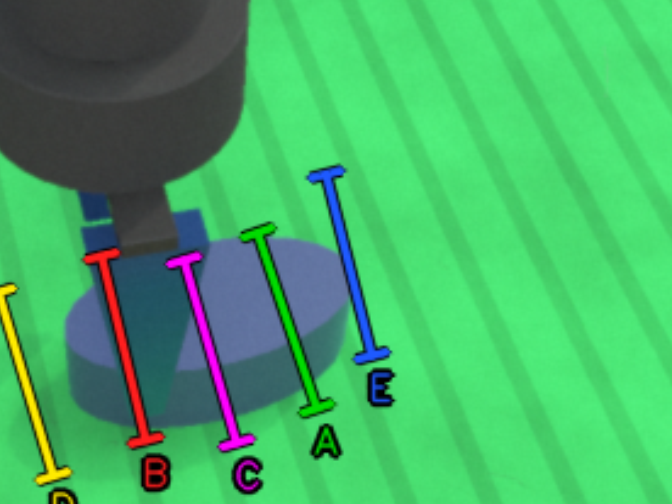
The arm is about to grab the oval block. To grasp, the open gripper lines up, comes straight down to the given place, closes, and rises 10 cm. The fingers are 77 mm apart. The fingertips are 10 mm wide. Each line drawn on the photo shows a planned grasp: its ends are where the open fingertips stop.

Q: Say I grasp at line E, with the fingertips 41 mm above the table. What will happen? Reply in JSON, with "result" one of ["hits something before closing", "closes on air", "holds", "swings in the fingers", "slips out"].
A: {"result": "closes on air"}
